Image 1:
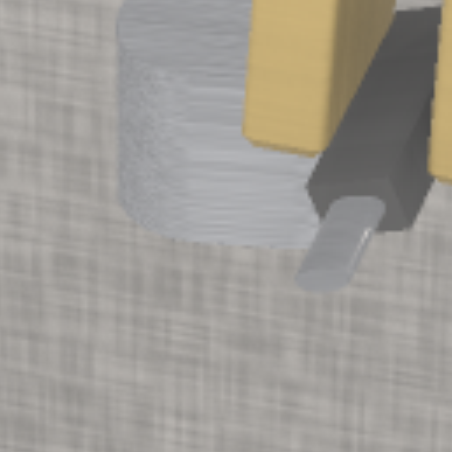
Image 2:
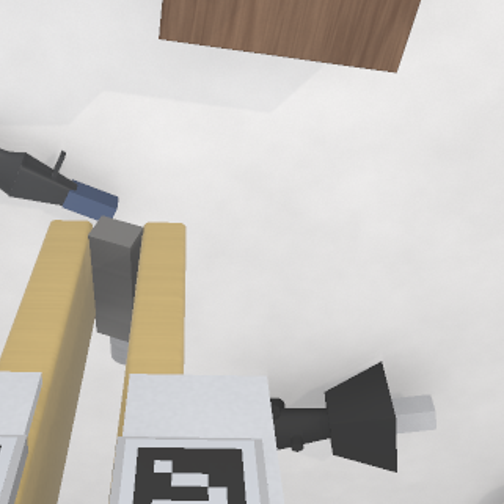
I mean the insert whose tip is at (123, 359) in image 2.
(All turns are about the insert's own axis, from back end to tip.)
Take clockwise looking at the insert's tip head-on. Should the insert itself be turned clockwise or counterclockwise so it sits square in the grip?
Clockwise

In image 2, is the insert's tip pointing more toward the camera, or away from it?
Away

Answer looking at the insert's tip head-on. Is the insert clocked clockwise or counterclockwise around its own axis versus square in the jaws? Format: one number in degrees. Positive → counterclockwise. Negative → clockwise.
21

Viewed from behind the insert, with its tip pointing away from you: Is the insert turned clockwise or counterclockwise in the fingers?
Clockwise
